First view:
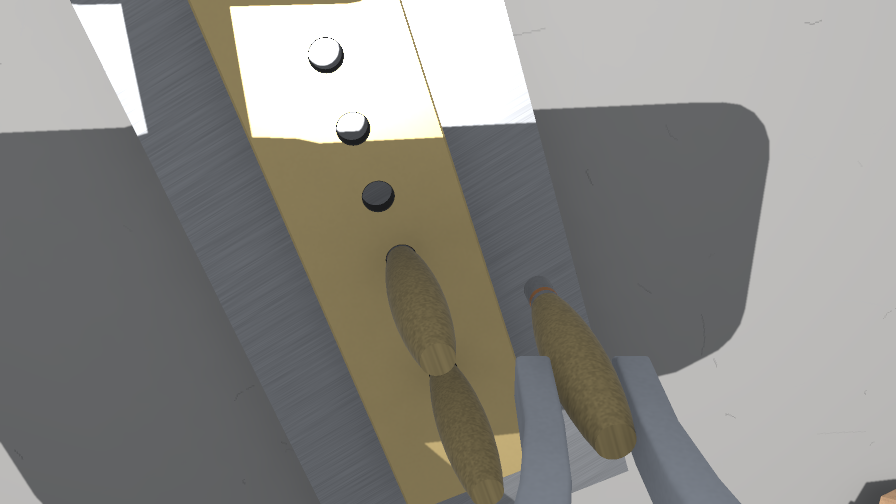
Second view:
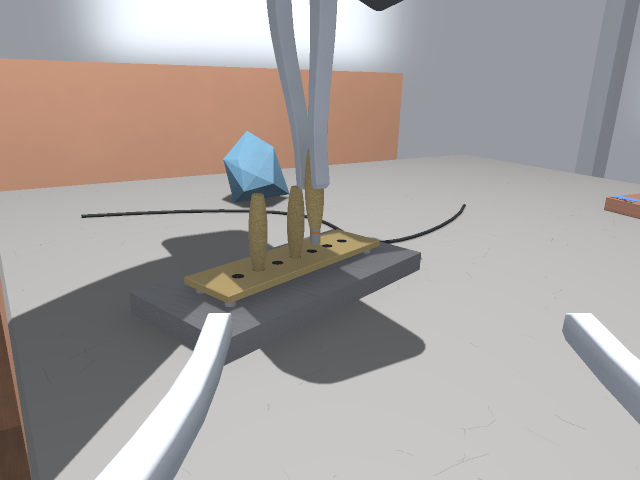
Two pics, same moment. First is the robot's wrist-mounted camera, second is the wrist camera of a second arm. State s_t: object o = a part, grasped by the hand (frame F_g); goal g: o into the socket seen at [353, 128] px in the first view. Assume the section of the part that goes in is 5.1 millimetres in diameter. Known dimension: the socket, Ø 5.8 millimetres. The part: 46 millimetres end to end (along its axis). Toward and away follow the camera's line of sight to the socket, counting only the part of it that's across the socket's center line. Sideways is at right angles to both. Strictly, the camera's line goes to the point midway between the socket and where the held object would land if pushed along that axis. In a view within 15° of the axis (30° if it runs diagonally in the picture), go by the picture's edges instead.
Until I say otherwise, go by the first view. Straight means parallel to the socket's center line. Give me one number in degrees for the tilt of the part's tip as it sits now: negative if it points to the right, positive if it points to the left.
-4°

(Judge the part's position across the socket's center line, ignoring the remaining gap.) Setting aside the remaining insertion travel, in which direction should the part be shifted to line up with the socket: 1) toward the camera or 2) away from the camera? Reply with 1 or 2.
1

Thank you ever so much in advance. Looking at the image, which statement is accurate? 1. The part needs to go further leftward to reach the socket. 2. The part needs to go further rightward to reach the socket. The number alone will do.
1

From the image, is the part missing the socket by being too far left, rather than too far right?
No

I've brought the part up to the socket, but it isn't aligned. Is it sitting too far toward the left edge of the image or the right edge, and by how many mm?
The right edge, 14.2 mm
